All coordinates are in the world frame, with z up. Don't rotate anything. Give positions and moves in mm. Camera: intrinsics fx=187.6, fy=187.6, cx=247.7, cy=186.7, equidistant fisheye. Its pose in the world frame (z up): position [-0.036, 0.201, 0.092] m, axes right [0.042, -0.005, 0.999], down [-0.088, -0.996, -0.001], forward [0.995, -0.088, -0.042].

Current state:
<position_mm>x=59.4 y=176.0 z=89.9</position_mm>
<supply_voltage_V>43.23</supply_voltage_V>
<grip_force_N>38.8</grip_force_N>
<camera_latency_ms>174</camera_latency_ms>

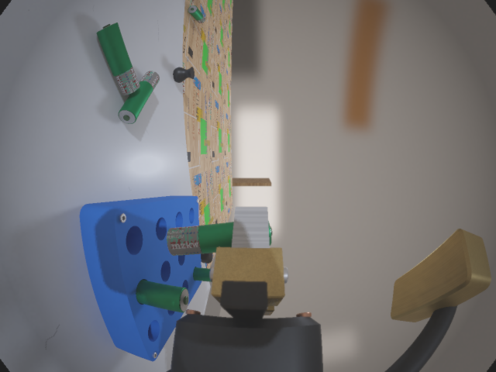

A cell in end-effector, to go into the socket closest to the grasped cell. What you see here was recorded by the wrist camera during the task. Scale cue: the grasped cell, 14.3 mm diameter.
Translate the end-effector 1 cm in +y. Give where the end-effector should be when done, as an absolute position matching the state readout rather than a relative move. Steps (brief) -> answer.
Now at x=59.4 y=176.0 z=89.9
Move by x=0.0 y=10.0 z=0.0
x: 59.4 + 0.0 = 59.4
y: 176.0 + 10.0 = 186.0
z: 89.9 + 0.0 = 89.9
Answer: x=59.4 y=186.0 z=89.9

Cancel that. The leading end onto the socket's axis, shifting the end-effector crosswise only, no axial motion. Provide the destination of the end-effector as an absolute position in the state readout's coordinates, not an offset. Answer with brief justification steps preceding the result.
Now at x=59.4 y=176.0 z=89.9
Move by x=-4.9 y=0.3 z=0.0
x: 59.4 - 4.9 = 54.5
y: 176.0 + 0.3 = 176.3
z: 89.9 + 0.0 = 89.9
Answer: x=54.5 y=176.3 z=89.9
